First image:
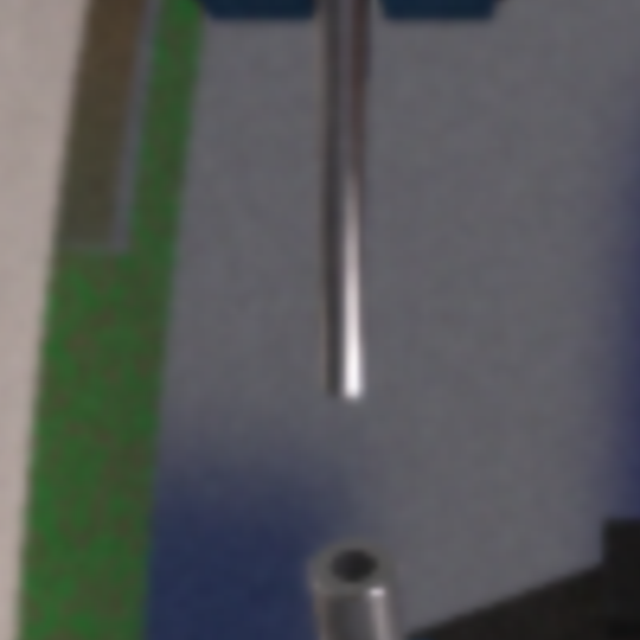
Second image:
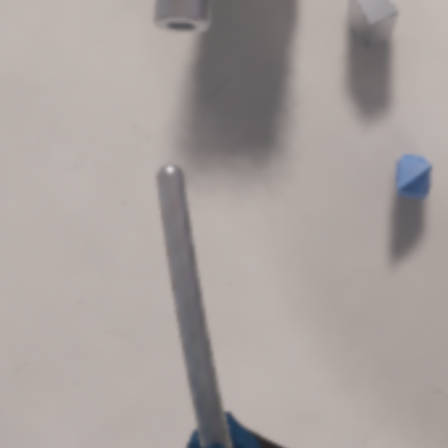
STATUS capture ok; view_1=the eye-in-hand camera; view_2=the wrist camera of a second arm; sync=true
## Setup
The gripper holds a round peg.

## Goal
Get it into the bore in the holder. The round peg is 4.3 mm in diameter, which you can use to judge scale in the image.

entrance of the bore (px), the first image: (353, 566)
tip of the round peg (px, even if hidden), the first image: (342, 391)
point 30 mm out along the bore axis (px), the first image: (326, 328)
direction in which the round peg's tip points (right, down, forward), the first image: [-0.11, 0.76, 0.64]
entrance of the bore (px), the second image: (181, 26)
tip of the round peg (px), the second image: (168, 163)
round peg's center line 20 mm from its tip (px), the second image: (187, 292)
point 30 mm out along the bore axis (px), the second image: (171, 213)
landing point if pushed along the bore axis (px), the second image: (176, 24)
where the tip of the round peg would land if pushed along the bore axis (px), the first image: (361, 562)
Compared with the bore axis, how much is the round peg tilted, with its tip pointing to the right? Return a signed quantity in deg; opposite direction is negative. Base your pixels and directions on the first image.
-3.4
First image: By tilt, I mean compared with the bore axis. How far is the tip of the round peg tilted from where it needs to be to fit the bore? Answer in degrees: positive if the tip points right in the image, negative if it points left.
-3.4°
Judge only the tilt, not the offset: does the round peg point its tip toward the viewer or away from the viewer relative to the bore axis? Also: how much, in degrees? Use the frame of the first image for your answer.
11.8° away
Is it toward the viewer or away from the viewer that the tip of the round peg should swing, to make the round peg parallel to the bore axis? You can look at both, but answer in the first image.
toward
